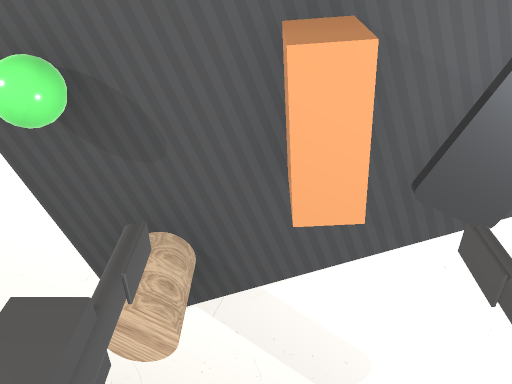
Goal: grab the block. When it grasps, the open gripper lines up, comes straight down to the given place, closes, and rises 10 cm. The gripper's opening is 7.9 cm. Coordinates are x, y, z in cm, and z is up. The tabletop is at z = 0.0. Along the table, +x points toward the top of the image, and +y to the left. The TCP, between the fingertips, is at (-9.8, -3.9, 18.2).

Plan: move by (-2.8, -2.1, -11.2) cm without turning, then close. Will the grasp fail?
Yes.

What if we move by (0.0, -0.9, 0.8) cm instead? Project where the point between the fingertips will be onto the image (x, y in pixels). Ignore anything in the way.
(345, 257)

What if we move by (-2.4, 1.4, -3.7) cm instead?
(254, 224)

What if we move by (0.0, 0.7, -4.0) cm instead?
(274, 162)

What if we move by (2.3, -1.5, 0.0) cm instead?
(377, 155)

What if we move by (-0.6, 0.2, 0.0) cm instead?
(295, 253)

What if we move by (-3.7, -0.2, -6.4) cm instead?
(291, 212)

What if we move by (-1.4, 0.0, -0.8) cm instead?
(299, 256)
